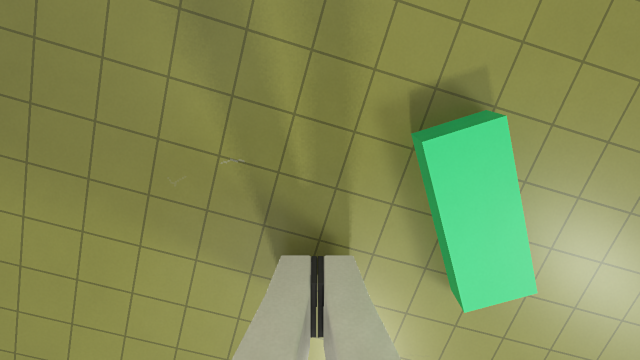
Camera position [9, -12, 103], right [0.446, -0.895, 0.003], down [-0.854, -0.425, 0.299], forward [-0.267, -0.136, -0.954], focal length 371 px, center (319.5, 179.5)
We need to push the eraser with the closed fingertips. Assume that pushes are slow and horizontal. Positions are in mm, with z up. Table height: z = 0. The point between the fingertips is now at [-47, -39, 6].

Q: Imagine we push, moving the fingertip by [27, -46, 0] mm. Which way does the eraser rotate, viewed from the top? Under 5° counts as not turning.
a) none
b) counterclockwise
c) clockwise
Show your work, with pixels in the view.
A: The push goes from [317, 280] to [493, 270].
In the view, it goes mostly right.
The center of mass is at [474, 214].
The push's line passes below the center of mass.
Pushing right, below the center of mass, turns it counterclockwise.
Answer: b

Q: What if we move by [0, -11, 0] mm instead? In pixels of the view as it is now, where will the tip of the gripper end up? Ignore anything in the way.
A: [349, 294]

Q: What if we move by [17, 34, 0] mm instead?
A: [233, 183]
